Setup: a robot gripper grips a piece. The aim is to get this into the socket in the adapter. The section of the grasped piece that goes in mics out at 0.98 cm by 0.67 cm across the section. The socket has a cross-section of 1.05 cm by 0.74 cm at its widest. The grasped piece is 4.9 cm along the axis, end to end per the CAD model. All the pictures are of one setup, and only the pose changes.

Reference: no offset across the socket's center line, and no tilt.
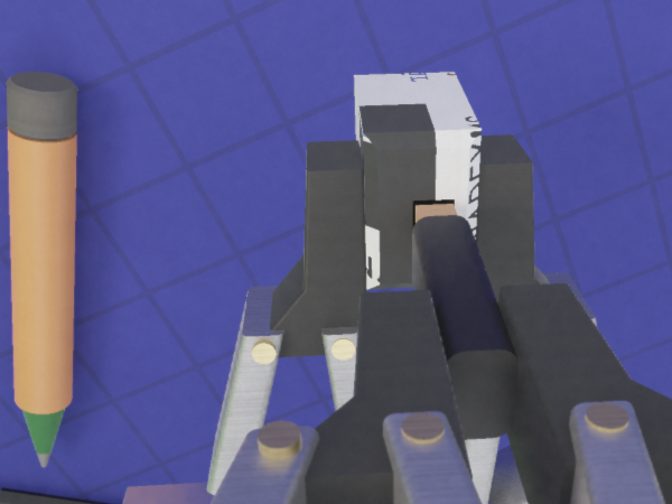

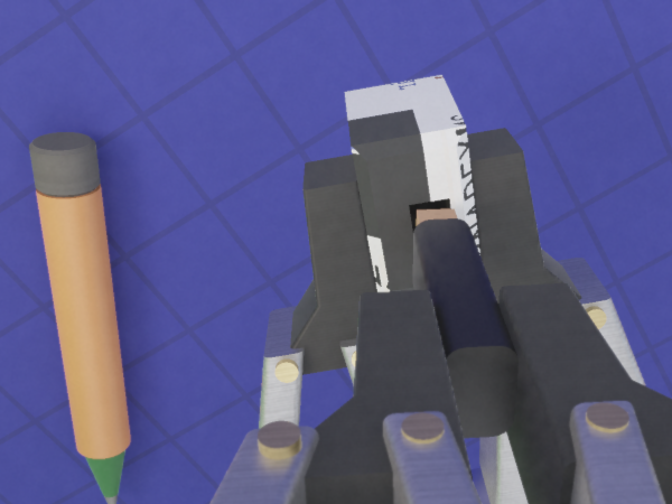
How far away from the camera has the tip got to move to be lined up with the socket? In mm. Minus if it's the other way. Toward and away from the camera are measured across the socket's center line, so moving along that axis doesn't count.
0

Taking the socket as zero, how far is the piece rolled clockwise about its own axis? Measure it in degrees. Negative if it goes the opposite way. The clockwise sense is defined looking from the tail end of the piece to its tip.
8

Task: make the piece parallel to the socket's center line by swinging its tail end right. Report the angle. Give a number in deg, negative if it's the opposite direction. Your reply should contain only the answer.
0

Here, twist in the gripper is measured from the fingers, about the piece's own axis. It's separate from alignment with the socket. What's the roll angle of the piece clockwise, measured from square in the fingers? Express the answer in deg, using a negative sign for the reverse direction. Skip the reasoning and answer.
0
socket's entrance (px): [433, 228]

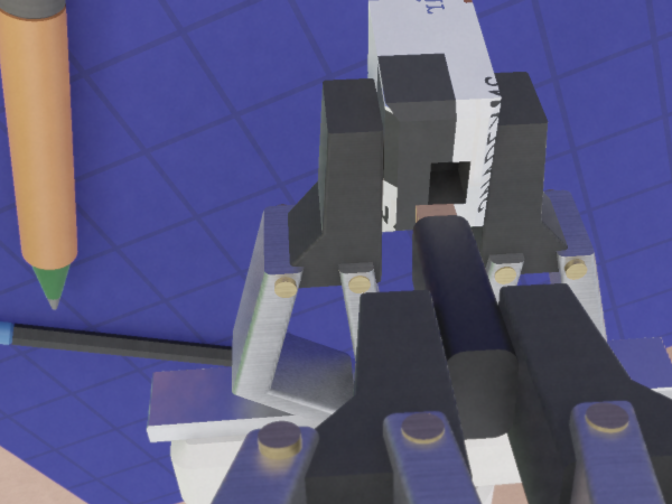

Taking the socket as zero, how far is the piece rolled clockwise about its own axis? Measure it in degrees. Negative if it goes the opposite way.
0

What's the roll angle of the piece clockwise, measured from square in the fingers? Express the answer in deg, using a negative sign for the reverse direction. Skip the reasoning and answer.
0
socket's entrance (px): [449, 184]

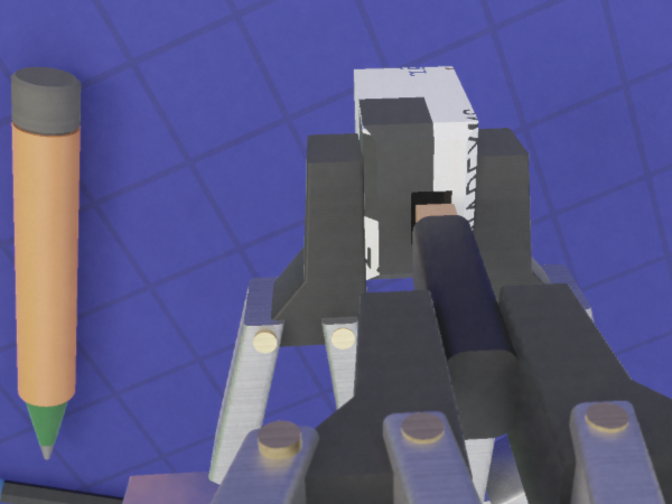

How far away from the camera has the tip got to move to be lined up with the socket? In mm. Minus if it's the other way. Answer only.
0

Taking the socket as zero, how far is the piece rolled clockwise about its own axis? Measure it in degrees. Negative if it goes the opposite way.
0

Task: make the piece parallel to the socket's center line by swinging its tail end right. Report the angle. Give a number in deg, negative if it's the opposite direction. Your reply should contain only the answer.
0

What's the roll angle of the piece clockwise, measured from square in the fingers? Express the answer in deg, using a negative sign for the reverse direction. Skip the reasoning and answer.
0
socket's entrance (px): [431, 217]

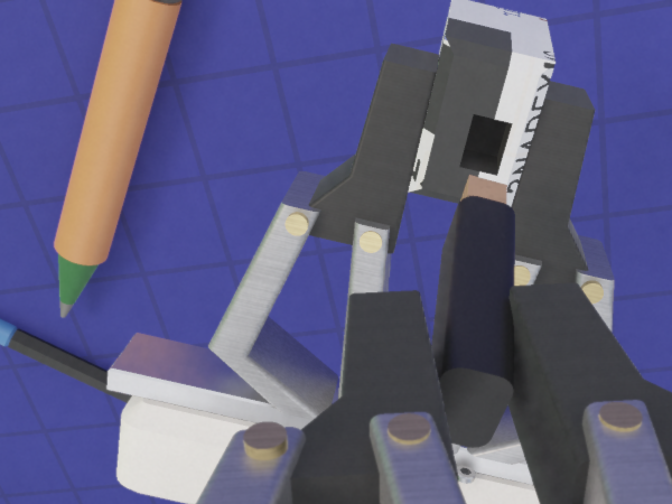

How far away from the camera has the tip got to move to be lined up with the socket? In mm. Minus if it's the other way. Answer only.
-4

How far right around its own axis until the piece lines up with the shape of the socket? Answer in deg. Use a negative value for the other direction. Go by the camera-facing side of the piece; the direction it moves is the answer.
-2

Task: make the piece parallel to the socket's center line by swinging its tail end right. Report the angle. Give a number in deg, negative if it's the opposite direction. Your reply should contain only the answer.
1

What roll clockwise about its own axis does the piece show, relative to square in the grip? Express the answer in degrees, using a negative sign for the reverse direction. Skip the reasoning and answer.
13
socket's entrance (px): [485, 145]

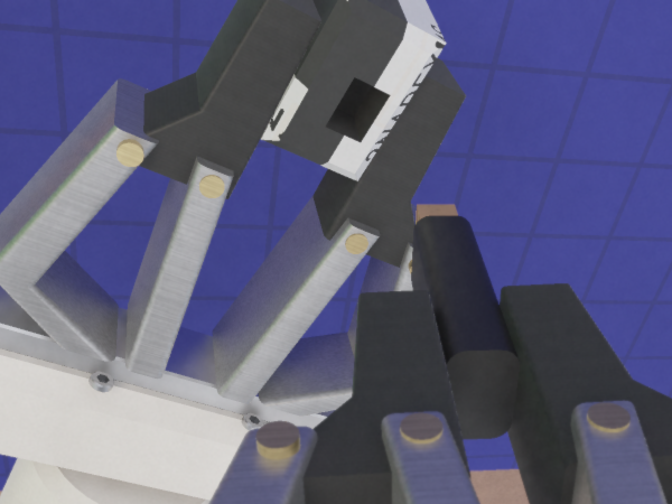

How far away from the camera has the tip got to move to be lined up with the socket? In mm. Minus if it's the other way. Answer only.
-19

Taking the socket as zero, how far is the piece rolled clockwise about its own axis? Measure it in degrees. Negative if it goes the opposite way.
-28

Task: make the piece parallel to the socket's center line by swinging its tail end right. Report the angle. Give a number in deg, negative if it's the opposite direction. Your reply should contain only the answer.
2

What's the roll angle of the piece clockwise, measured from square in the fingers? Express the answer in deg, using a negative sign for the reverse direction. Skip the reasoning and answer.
2
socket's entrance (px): [357, 111]
